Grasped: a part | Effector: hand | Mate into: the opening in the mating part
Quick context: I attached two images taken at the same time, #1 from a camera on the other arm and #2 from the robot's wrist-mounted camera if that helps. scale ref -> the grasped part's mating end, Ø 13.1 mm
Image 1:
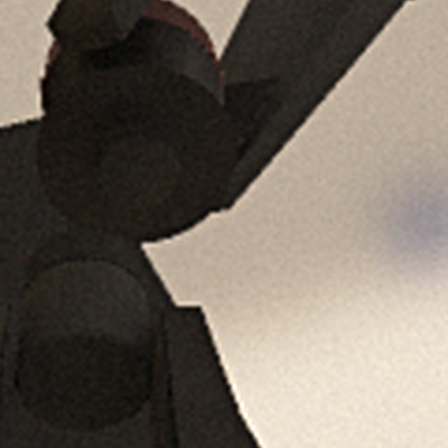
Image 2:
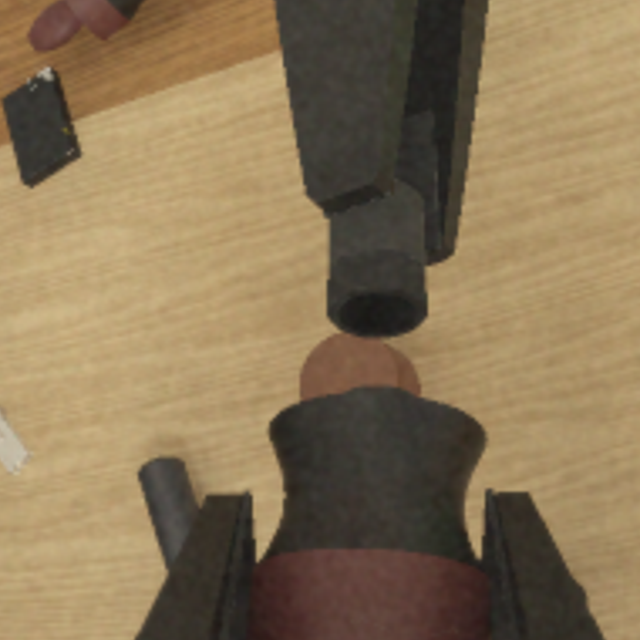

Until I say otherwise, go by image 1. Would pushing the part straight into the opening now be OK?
No. Swing the part's back end 3° toward the camera, pivoting on its tip. Move the part 8.2 mm left and 4.3 mm away from the camera. Then push it straight in.
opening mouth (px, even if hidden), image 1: (85, 277)
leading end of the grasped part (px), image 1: (138, 175)
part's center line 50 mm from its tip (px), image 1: (130, 59)
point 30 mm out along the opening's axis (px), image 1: (87, 173)
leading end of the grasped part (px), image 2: (379, 403)
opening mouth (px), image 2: (377, 314)
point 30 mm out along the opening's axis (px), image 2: (378, 475)
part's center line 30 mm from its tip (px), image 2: (370, 591)
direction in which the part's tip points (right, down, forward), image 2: [0.04, -0.74, 0.67]
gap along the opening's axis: 21.8 mm
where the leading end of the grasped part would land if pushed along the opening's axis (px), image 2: (378, 284)
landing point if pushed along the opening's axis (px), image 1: (143, 251)
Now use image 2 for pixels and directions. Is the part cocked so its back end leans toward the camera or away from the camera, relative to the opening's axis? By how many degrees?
away, 1°
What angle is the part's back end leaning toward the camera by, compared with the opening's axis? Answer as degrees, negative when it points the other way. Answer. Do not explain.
-1
